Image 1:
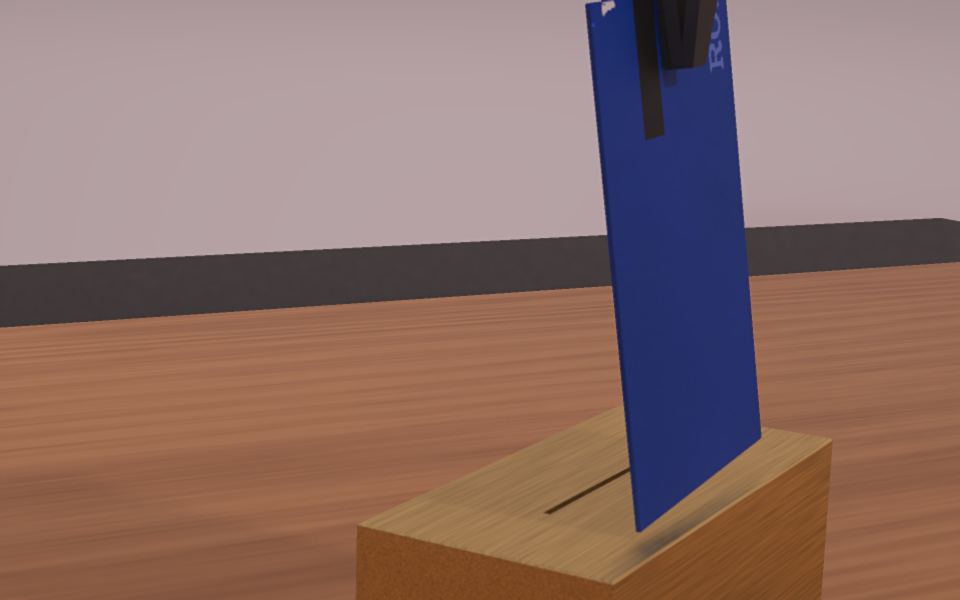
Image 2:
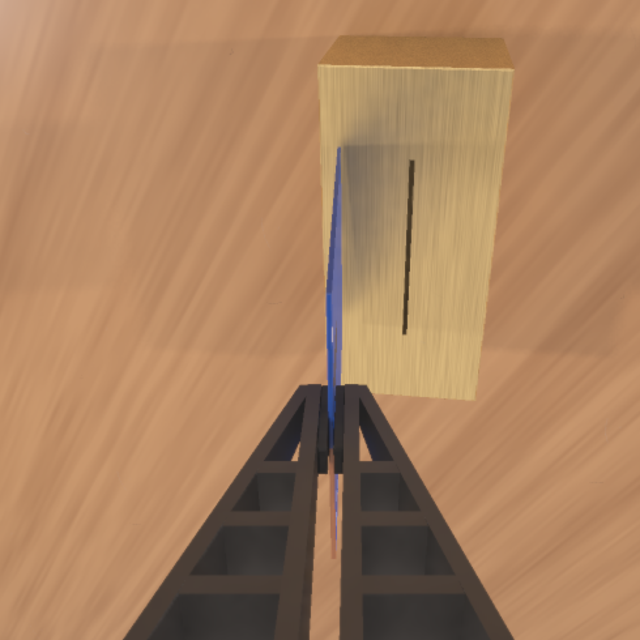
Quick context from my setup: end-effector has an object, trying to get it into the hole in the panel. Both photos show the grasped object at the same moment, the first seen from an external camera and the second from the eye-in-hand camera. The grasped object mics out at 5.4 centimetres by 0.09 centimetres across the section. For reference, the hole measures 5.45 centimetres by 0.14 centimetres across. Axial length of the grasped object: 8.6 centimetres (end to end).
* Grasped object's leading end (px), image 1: (703, 482)
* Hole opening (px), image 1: (616, 476)
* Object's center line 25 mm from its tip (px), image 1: (691, 345)
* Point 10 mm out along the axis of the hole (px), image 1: (619, 424)
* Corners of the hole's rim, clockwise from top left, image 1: (545, 511), (671, 444), (678, 445), (552, 513)
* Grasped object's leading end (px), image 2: (340, 244)
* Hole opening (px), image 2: (408, 254)
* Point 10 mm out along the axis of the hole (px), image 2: (406, 270)
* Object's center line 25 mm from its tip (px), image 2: (338, 283)
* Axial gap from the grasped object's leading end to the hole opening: 3.2 mm
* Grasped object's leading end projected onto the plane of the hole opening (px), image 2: (341, 239)
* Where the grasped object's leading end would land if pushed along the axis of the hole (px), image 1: (702, 499)
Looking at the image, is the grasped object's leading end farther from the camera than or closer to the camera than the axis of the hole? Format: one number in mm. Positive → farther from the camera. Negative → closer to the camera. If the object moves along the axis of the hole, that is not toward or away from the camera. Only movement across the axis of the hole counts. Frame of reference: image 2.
-0.2
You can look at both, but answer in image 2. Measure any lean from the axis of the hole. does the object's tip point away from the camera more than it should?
yes
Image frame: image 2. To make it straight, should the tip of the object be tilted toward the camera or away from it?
The tip should be tilted 5° toward the camera.
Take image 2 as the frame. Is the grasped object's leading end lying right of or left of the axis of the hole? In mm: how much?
19.0 mm left
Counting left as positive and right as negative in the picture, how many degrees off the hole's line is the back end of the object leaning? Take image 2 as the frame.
-6°
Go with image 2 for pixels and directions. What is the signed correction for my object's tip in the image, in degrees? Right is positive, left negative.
6°
